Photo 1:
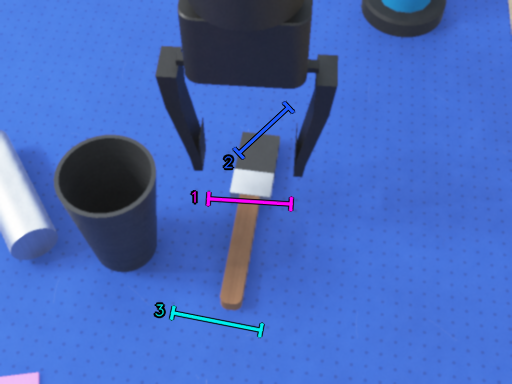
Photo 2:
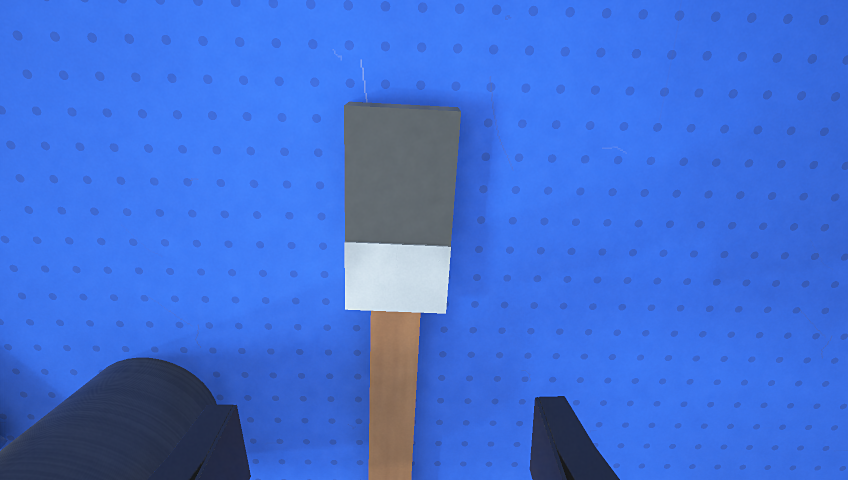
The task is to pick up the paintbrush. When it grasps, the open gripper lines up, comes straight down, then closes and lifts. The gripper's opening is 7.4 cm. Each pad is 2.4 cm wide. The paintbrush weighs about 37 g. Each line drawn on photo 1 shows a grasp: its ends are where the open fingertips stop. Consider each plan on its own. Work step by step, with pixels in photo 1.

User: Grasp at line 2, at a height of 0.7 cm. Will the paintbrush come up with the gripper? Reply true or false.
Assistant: Open fingertips: [238, 153] and [288, 107]
Way in: a finger hits the paintbrush at [247, 157].
Answer: false

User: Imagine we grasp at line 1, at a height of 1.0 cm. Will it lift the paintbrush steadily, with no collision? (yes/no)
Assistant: Open fingertips: [208, 198] and [291, 204]
Way in: clear.
The fingers overlap it by 0.3 cm from their tips.
Width at the pads: 3.6 cm
Once gripped, the pads press on it head-on.
Weight: about 37 g
Center of mass: [249, 202], 0.2 cm horizontally from the middle of where it's gripped
The pads can hold that.
Answer: yes
